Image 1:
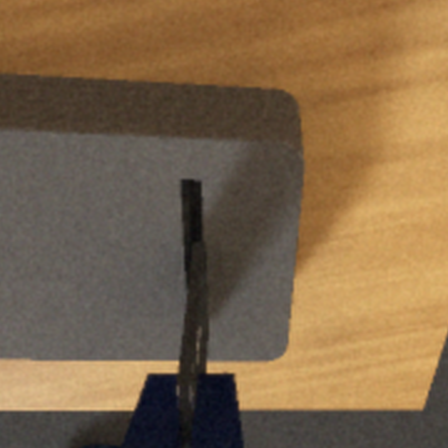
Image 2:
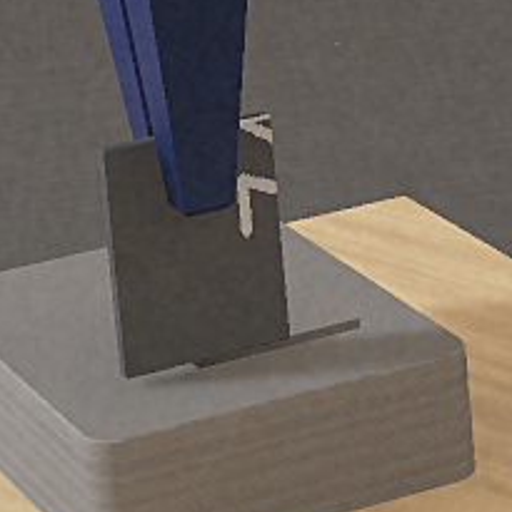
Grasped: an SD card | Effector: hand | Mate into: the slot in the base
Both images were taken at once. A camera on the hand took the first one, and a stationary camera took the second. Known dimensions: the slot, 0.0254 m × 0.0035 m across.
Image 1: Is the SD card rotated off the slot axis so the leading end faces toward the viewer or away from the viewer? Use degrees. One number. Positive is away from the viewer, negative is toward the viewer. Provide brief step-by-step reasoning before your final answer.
If it were straight, the SD card would be seen about 44° from end-on
It's seen about 44° from end-on
Its back end leans 44 - 44 = 0°
Final answer: 0
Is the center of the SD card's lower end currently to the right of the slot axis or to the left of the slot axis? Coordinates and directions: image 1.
right
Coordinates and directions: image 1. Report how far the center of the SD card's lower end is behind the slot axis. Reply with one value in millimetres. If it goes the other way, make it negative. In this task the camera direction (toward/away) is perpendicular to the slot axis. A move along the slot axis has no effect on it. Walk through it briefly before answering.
Image 1: leading end at [201, 289], slot at [193, 238]
Image 2: leading end at [206, 356], slot at [280, 343]
Let g be the gap along the axis, d the offset away from image 1's camera, and s the offset to the right in image 1
s ≈ 2.5 mm
In image 1 it looks 9.3 mm out along the axis: 0.64 g + 0.77 d - 0.01 s = 9.3
In image 2 it looks -0.8 mm out along the axis: 0.94 g - 0.09 d - 0.34 s = -0.8
Solving: g = 1.1 mm, d = 11.2 mm
Final answer: 11.2
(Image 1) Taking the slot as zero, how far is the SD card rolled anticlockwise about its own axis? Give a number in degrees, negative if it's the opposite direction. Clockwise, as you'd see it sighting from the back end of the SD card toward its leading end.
1
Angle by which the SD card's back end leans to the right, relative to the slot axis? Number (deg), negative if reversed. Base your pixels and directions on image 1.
0
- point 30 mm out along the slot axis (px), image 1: [177, 371]
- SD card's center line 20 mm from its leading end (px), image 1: [193, 373]
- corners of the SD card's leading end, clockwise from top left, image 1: [193, 240], [205, 240], [209, 332], [198, 332]
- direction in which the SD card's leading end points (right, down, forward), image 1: [-0.07, -0.65, 0.76]
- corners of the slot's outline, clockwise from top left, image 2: [189, 360], [359, 318], [370, 325], [199, 368]
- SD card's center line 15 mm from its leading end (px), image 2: [196, 251]
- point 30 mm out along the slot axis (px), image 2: [260, 134]
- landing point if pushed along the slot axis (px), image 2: [207, 365]
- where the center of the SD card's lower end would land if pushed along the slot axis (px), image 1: [202, 284]
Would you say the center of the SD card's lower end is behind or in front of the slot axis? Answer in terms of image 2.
in front
